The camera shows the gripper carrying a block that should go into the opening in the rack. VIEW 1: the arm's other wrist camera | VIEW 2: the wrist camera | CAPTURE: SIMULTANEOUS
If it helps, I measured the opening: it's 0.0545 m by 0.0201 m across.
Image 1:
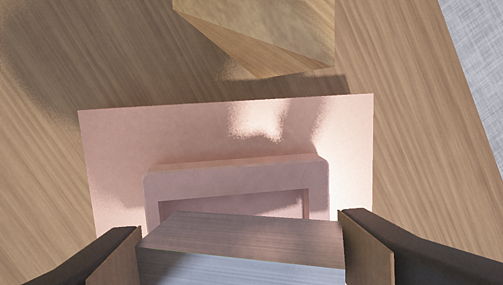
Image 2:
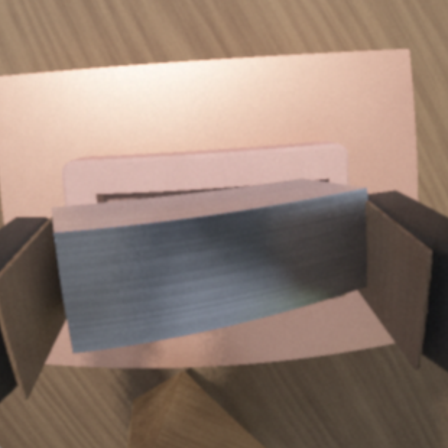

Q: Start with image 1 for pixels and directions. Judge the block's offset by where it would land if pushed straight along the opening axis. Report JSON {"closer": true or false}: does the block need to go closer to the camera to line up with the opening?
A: {"closer": true}
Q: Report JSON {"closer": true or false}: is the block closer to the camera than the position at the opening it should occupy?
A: {"closer": false}
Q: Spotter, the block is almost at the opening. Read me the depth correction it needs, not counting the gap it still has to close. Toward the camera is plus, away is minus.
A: +2.3 mm
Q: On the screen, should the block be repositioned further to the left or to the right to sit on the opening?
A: It should be repositioned further to the left.
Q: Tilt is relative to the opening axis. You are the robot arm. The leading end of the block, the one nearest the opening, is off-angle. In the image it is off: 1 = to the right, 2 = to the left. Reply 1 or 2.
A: 1
